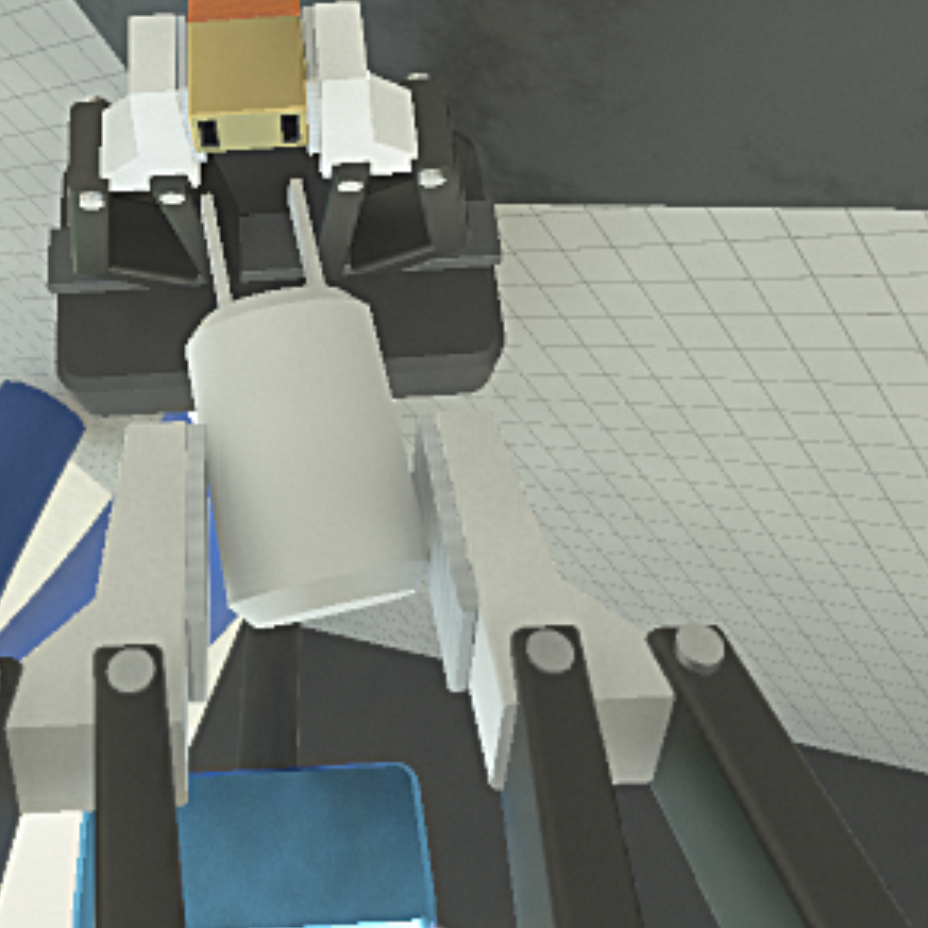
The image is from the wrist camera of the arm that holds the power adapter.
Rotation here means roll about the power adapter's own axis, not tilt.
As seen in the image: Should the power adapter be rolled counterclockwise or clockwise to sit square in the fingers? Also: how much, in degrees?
counterclockwise, 1 deg
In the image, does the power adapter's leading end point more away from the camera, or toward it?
away
